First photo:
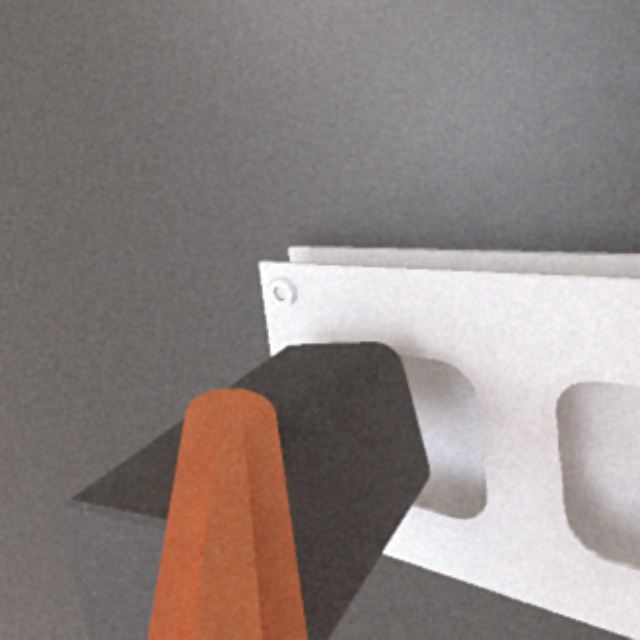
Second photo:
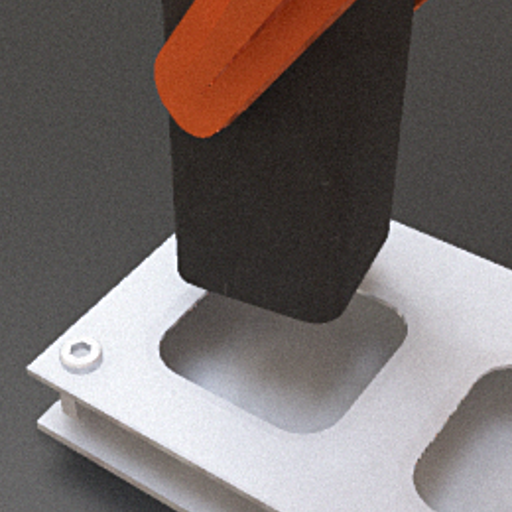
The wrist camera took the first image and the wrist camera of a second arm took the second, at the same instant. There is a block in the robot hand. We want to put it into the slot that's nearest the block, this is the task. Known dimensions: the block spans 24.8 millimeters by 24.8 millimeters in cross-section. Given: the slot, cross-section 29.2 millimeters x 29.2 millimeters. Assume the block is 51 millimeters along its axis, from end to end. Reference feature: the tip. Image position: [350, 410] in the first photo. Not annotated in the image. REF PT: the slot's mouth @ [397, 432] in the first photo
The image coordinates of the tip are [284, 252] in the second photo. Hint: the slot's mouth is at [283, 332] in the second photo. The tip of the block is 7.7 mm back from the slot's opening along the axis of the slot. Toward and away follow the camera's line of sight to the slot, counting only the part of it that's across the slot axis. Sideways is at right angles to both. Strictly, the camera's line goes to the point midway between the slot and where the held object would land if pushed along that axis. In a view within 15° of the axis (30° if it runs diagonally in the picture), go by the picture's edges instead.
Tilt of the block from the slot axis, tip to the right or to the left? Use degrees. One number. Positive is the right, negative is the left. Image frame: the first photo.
+1
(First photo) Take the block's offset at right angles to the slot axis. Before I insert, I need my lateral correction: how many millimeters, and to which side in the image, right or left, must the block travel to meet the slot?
8.2 mm, right
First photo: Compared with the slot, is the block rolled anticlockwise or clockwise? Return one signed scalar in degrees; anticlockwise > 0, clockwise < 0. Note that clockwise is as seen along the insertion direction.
+9
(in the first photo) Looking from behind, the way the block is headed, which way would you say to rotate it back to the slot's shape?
Clockwise.
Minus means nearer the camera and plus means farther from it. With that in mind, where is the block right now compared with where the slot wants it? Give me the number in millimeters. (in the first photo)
-2.5 mm
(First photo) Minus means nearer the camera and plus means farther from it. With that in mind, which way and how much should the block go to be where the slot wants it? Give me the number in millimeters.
+2.5 mm
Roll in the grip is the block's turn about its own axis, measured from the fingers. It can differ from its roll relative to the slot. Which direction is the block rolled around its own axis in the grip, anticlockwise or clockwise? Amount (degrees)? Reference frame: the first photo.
19° anticlockwise
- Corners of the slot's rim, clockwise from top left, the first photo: [316, 345], [473, 366], [489, 531], [334, 487]
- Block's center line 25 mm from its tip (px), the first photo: [273, 490]
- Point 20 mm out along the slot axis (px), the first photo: [350, 496]
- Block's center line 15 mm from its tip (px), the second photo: [286, 168]
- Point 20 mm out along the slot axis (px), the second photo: [288, 225]
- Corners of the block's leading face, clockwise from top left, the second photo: [245, 184], [391, 226], [329, 329], [173, 279]
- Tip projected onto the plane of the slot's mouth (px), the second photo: [282, 290]
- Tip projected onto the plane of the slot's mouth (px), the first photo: [368, 390]
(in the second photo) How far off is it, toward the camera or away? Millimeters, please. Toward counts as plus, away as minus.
-8.5 mm
